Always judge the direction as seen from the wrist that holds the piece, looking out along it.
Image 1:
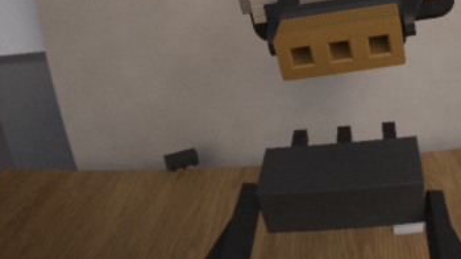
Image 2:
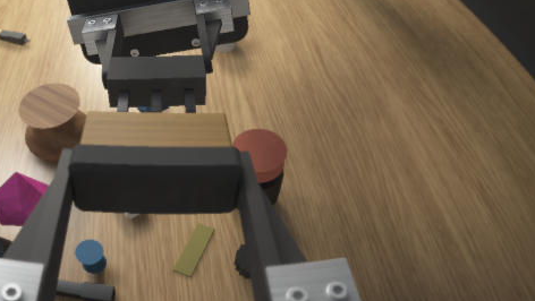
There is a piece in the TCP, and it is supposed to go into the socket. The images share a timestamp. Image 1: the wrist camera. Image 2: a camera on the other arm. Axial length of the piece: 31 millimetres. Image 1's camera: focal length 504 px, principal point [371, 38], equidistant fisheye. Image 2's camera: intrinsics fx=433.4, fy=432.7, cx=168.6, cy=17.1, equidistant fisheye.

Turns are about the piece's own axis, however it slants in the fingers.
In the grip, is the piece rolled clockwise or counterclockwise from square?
Counterclockwise
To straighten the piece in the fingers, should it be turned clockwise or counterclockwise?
Clockwise
